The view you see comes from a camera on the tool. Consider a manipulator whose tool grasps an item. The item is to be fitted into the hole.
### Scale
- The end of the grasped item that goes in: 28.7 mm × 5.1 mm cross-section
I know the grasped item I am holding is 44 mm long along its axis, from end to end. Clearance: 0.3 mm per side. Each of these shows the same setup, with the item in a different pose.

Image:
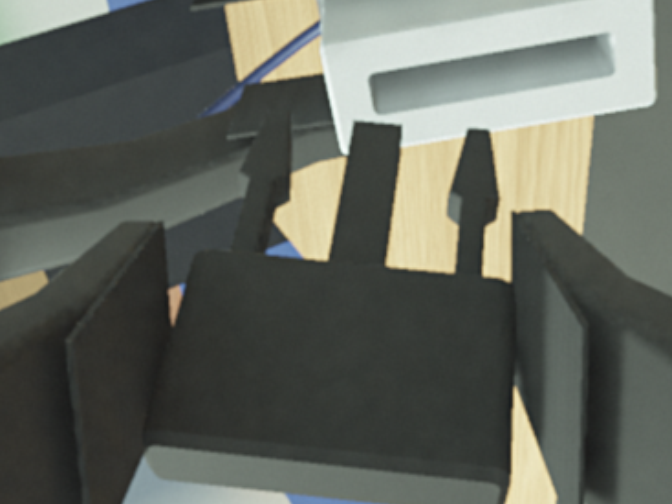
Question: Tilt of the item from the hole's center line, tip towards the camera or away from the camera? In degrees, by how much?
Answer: towards, 15°
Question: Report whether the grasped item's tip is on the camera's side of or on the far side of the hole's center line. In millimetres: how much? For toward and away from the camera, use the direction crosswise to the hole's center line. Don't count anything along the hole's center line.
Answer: far side, 2.3 mm
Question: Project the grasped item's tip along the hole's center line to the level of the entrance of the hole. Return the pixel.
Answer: [376, 113]
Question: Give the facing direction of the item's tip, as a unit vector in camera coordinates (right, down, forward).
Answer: [0.11, -0.75, 0.66]

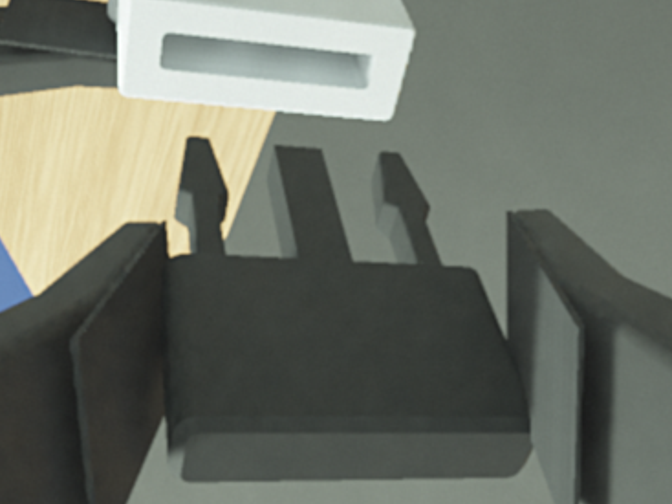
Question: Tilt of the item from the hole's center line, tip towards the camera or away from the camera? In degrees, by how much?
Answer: 0°
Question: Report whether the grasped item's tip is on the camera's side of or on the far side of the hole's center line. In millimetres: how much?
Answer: 0.0 mm
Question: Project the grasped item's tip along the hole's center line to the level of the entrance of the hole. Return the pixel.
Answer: [269, 62]
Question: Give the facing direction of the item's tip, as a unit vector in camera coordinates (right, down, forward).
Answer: [-0.20, -0.62, 0.76]

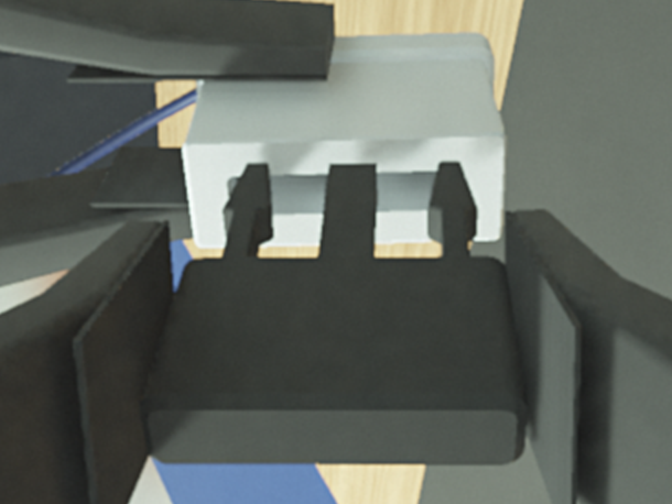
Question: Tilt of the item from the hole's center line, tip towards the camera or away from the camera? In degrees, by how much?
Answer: 0°
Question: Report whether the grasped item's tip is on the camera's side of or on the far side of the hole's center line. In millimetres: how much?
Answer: camera's side, 2.6 mm
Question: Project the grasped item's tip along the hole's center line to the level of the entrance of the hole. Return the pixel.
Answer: [353, 174]
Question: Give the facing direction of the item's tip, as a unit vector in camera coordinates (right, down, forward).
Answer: [0.02, -0.53, 0.85]

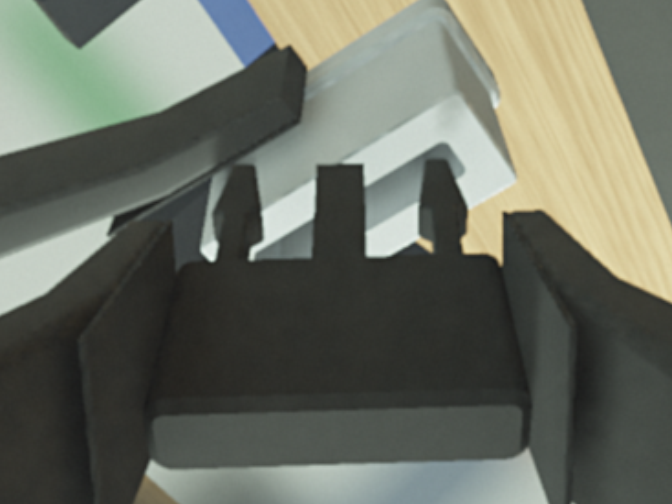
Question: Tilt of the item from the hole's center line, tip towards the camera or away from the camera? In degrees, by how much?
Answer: away, 1°
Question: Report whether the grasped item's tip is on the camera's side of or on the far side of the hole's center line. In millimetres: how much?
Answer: camera's side, 6.2 mm
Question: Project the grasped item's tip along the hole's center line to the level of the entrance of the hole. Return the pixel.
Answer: [340, 171]
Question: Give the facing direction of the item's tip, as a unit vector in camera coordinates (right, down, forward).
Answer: [-0.02, -0.53, 0.85]

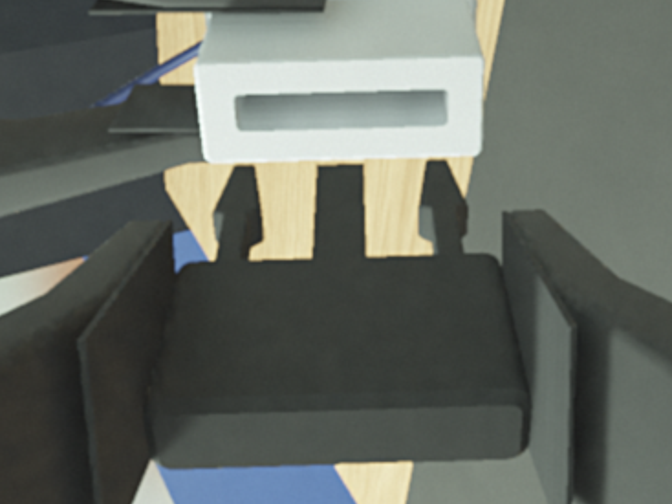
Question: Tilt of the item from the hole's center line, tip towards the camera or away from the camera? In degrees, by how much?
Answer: 0°
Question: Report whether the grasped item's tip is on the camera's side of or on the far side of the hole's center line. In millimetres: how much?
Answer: 0.0 mm
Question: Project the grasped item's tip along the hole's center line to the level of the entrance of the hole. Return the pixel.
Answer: [341, 110]
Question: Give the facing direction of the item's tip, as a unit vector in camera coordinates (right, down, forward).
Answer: [-0.02, -0.53, 0.85]

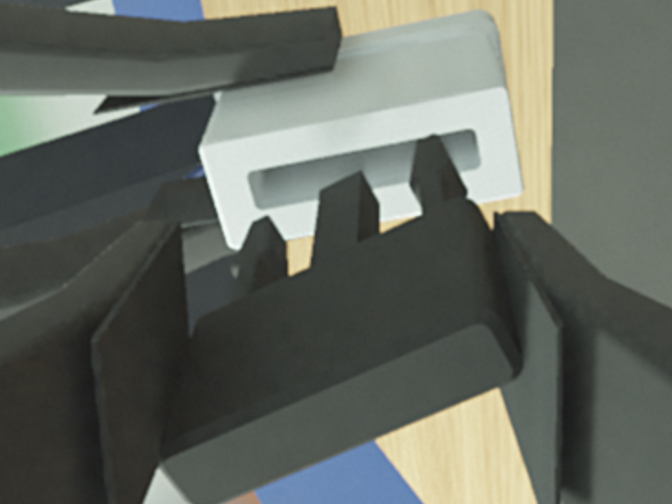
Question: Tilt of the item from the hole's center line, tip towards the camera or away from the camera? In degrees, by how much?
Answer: 0°
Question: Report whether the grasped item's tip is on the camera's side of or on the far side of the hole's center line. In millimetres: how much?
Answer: far side, 1.2 mm
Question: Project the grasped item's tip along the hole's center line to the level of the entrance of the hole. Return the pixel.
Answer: [351, 178]
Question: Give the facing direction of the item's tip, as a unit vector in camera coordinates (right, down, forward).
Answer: [0.01, -0.46, 0.89]

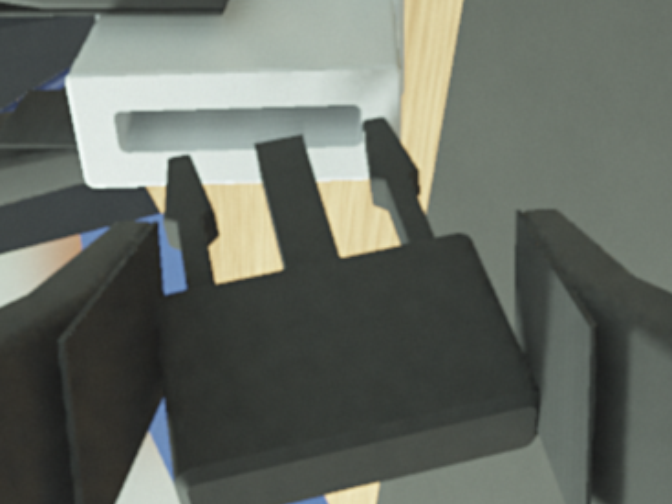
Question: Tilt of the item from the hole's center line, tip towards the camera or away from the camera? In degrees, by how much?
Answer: towards, 7°
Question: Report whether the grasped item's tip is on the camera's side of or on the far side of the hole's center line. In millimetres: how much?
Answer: far side, 0.5 mm
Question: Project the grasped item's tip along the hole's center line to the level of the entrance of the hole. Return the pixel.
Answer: [281, 139]
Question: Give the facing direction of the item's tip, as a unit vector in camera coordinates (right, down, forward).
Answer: [-0.24, -0.66, 0.71]

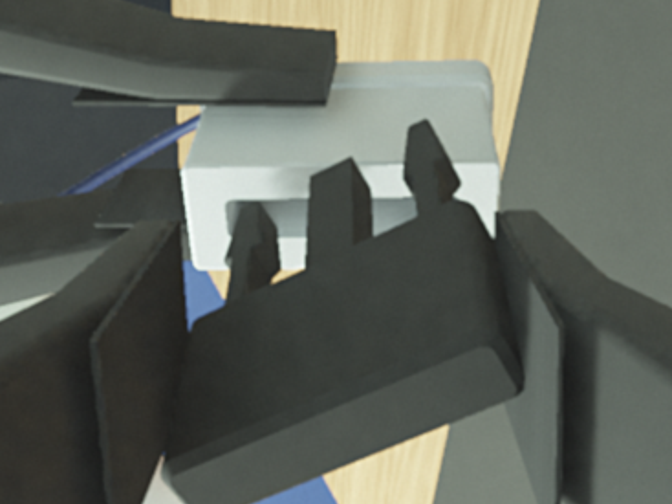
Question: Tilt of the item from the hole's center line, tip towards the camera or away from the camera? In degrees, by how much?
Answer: towards, 1°
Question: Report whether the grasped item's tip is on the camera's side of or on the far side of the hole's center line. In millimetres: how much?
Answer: camera's side, 5.9 mm
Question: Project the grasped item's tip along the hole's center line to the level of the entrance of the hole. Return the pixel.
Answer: [341, 175]
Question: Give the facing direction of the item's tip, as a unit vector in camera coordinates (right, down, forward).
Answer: [-0.02, -0.53, 0.85]
